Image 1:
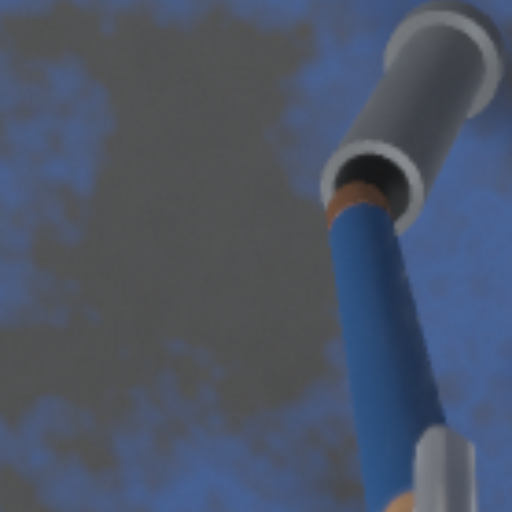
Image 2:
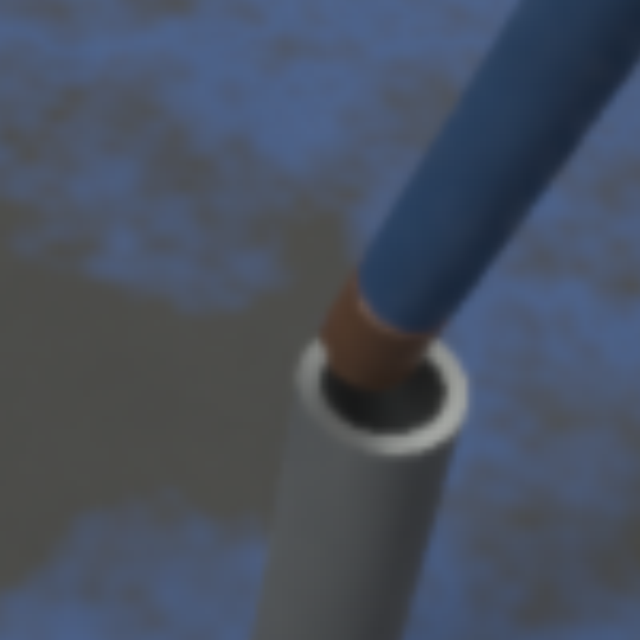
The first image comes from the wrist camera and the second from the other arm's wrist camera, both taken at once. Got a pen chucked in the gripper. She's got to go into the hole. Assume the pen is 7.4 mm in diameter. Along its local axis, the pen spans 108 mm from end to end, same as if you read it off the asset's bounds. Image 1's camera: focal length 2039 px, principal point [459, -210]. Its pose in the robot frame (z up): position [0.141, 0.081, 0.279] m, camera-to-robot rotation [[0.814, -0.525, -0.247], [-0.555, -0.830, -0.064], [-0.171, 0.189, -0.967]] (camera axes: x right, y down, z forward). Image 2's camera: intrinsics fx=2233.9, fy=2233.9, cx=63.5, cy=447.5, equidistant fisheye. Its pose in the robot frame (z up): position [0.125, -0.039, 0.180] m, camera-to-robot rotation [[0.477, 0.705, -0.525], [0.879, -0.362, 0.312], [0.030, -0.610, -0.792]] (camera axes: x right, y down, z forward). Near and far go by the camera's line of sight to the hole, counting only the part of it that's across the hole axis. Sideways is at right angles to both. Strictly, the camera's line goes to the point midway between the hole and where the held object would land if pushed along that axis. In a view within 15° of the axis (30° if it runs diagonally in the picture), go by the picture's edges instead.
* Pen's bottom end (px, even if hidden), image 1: [357, 211]
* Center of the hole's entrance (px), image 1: [372, 190]
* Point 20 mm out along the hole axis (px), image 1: [332, 260]
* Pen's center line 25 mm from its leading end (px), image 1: [369, 271]
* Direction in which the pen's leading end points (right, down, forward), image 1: [-0.10, -0.04, 0.99]
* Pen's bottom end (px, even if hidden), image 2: [366, 347]
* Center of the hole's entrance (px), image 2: [383, 385]
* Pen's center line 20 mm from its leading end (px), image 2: [450, 222]
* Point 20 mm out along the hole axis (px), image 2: [425, 192]
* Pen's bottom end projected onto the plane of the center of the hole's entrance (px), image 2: [361, 371]
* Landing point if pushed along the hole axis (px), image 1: [362, 203]
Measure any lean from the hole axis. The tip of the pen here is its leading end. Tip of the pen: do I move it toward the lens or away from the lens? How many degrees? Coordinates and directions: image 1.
Toward the lens, 15.0°
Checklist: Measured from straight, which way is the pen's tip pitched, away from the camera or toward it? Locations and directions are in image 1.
The tip is pitched 15.0° away from the camera.
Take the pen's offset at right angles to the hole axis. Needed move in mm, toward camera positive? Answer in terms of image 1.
2 mm
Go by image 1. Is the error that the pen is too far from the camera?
Yes
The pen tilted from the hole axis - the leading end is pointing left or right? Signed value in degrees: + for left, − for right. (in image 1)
+9.6
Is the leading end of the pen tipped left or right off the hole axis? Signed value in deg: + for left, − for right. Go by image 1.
+9.6
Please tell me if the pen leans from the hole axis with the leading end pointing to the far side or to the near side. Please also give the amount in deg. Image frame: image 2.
14.3 deg to the far side
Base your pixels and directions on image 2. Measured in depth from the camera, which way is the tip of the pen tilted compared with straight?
Away from the camera
